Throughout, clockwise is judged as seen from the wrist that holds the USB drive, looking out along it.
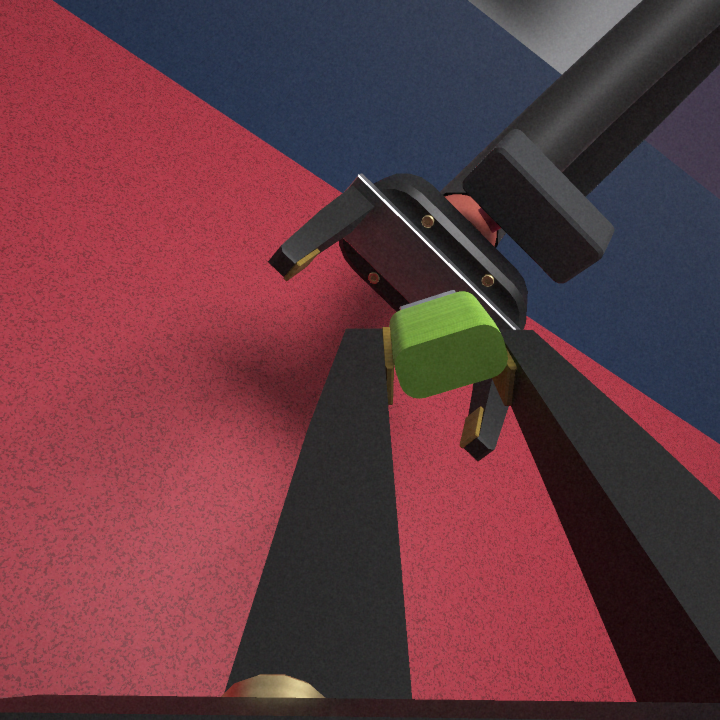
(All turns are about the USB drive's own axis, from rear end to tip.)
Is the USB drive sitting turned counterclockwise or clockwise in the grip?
counterclockwise

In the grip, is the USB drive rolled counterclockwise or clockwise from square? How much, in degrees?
counterclockwise, 18.8 deg
